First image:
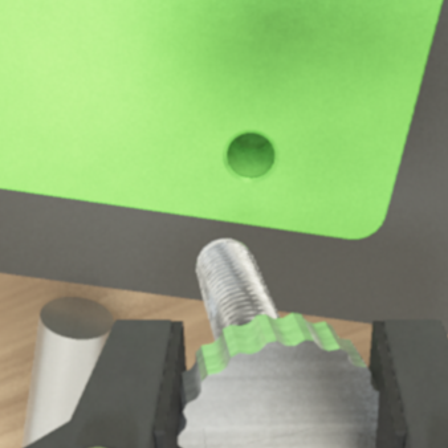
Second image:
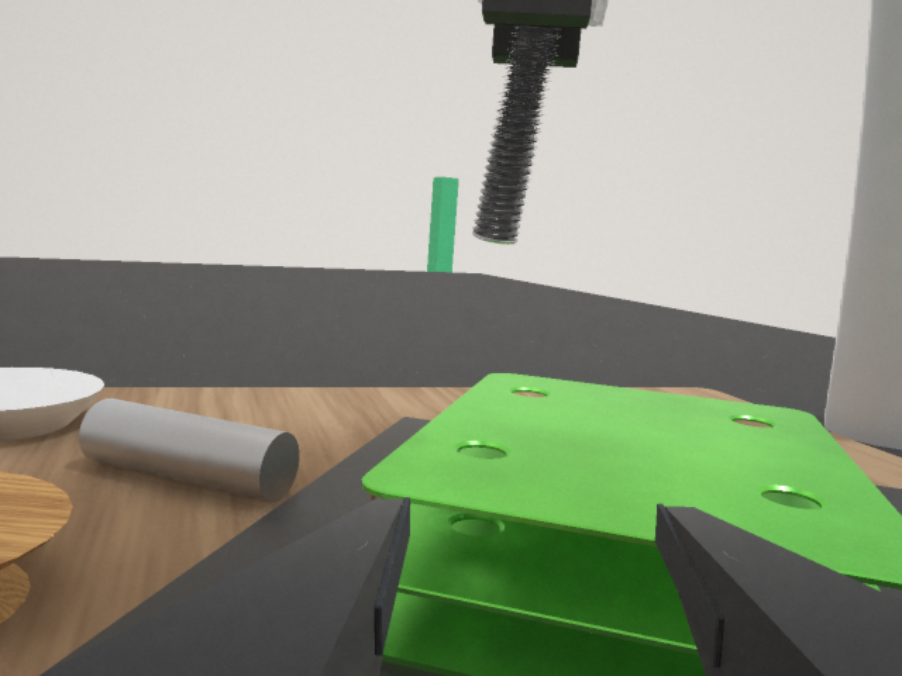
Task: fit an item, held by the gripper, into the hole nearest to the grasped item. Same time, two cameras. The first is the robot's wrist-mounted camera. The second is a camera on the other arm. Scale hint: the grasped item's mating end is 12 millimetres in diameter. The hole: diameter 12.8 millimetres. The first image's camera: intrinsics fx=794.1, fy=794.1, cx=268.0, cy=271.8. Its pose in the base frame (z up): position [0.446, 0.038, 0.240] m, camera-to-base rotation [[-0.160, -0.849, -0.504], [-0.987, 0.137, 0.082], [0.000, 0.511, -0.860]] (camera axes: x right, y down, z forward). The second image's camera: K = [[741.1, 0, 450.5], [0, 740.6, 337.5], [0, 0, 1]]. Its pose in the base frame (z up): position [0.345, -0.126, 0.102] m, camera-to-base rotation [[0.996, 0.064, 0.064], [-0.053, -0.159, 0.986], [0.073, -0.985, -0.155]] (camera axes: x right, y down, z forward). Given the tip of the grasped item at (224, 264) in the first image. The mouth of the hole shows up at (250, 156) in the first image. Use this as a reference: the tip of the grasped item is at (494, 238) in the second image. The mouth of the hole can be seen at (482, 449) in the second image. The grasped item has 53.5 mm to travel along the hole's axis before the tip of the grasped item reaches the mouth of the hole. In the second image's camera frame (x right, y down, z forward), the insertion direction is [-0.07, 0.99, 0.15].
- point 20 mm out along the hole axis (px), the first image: (249, 188)
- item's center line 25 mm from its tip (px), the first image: (243, 318)
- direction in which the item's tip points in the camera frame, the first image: [-0.18, -0.39, 0.90]
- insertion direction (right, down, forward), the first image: [0.00, -0.51, 0.86]
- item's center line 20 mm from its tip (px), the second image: (510, 158)
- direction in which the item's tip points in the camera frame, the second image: [-0.18, 0.92, 0.34]
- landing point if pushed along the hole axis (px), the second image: (477, 443)
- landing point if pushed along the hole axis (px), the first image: (234, 162)
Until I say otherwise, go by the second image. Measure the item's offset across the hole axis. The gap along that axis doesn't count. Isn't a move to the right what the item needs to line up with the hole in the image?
Yes
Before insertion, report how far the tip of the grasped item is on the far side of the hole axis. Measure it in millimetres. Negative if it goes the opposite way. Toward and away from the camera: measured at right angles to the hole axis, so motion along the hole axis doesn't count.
4
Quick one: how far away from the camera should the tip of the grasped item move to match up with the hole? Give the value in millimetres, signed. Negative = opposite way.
-4
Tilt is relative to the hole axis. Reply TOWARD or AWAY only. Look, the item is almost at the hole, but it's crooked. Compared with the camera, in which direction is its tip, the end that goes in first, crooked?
AWAY
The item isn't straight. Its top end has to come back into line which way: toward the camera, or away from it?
away
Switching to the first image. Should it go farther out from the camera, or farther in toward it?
Farther in toward the camera, 2 mm.
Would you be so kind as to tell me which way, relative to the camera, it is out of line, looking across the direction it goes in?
Away from the camera
